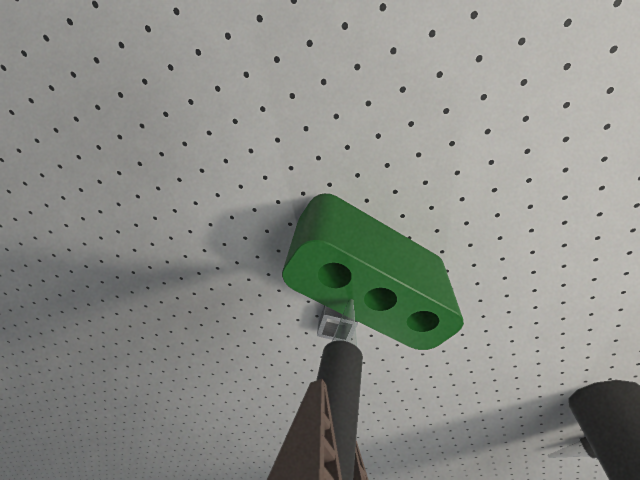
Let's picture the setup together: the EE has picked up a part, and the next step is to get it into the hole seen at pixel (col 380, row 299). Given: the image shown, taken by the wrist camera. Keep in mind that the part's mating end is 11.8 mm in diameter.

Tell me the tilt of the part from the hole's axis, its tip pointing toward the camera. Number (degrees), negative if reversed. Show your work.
If it were straight, the part would be seen about 46° from end-on
It's seen about 39° from end-on
Its rear end leans 46 - 39 = 7° toward the camera, so its tip points away from the camera
Answer: -7

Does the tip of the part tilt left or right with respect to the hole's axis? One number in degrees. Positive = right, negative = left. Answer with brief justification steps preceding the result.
Tip at (350, 300)
50 mm back along its center line: (336, 393)
If it were straight, that would be at (347, 405)
The difference has a component of 10.0 px left
At about 2.89 px/mm, that's 10.0 / 2.89 = 3.5 mm
Its rear end leans asin(3.5 / 50) = 4° that way, so its tip points right
Answer: 4

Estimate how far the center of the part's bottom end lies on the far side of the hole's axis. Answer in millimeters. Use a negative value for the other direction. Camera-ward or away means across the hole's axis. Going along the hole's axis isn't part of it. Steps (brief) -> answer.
Tip at (350, 300), hole at (380, 299)
Gap along the axis ≈ 0.3 mm
Pushed straight in, it lands at (350, 300)
Its miss has a component of 0.9 px away from the camera
Scale that way ≈ 1.48 px/mm
Offset = 0.9 / 1.48 = 0.6 mm
Answer: 0.6

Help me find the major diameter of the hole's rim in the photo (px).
33 px

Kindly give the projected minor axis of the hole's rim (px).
23 px

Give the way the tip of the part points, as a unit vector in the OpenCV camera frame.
[0.18, -0.46, 0.87]

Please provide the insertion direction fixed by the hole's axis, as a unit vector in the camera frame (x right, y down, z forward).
[0.10, -0.57, 0.81]

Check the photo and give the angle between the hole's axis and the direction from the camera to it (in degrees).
46°
